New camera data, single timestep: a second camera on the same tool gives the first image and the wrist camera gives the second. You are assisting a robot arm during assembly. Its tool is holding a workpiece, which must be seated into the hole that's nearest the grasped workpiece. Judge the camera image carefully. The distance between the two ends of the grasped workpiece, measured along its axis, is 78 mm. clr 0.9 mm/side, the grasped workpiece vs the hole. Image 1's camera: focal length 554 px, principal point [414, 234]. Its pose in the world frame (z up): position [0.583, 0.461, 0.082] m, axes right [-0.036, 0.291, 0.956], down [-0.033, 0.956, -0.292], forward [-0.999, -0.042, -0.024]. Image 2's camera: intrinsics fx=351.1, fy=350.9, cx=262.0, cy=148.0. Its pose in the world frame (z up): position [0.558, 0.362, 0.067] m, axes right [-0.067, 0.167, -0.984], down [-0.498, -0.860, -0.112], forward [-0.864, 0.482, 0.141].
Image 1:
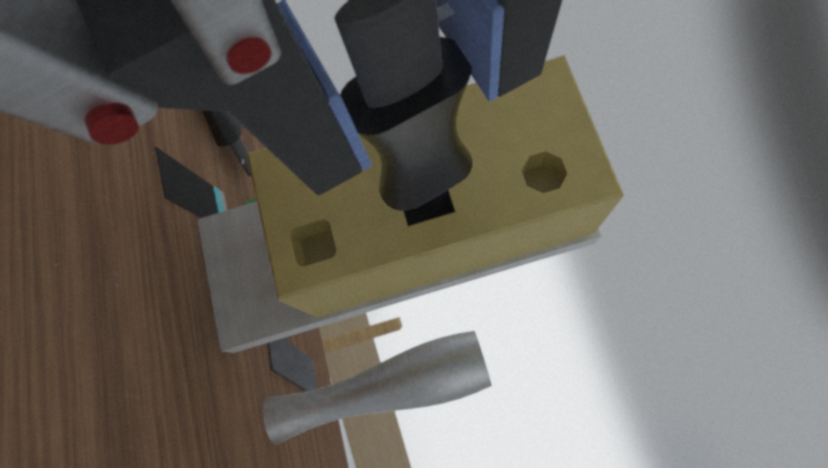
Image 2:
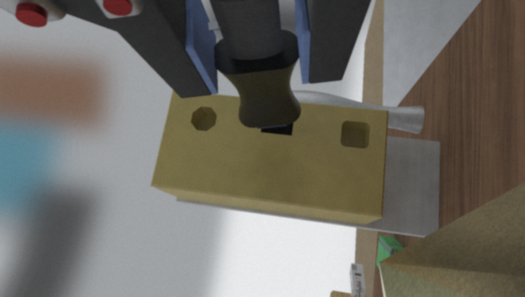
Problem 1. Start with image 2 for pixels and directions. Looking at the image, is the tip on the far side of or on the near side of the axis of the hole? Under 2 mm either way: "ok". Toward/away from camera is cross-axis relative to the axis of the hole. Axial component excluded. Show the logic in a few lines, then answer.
Image 2: tip at [271, 121], hole at [277, 126]
Image 1: tip at [429, 189], hole at [428, 207]
Let g be the gap along the axis, d the offset away from image 2's camera, and s the offset to the right in image 2
s ≈ -1.9 mm
In image 2 it looks 2.5 mm out along the axis: 0.34 g + 0.94 d + 0.02 s = 2.5
In image 1 it looks 4.6 mm out along the axis: 0.32 g - 0.88 d - 0.35 s = 4.6
Solving: g = 9.9 mm, d = -0.9 mm
Answer: ok

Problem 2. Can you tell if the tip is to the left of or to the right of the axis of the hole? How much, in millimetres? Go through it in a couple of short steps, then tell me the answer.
Tip at [271, 121], hole at [277, 126]
Gap along the axis ≈ 9.8 mm
Pushed straight in, it lands at [273, 129]
Its miss has a component of 4.2 px left
Scale that way ≈ 2.21 px/mm
Offset = 4.2 / 2.21 = 1.9 mm
Answer: 1.9 mm left

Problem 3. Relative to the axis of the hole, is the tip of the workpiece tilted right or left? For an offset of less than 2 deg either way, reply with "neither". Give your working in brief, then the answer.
Tip at [271, 121]
50 mm back along its center line: [257, 60]
If it were straight, that would be at [257, 61]
The difference has a component of 0.2 px right
At about 3.45 px/mm, that's 0.2 / 3.45 = 0.1 mm
Its tail end leans asin(0.1 / 50) = 0° that way
Answer: neither

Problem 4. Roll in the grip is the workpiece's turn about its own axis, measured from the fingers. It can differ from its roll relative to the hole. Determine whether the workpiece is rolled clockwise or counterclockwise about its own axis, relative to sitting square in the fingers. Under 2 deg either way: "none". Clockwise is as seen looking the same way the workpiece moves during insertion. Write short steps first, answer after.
Across its tip, its midline runs from [257, 122] to [285, 120]
Square in the fingers, that would run from [257, 122] to [285, 120]
So it's rolled about 0°
Answer: none

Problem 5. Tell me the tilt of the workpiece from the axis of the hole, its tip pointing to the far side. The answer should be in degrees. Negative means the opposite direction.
0

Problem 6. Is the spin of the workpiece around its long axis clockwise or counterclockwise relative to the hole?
Counterclockwise
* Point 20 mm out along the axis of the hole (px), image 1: [421, 183]
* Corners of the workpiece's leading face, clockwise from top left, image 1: [405, 192], [443, 171], [453, 187], [414, 208]
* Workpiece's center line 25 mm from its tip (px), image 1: [420, 152]
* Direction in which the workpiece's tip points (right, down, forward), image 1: [0.10, 0.26, 0.96]
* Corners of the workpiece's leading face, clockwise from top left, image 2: [257, 117], [285, 114], [286, 126], [258, 128]
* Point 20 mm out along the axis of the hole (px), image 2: [273, 109]
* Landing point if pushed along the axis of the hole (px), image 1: [431, 201]

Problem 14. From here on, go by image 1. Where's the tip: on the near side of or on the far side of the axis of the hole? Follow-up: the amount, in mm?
1.6 mm to the far side

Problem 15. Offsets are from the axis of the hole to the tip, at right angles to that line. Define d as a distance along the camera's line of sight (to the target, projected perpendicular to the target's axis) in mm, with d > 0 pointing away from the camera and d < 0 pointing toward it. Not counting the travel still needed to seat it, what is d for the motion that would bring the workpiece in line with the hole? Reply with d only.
-1.6
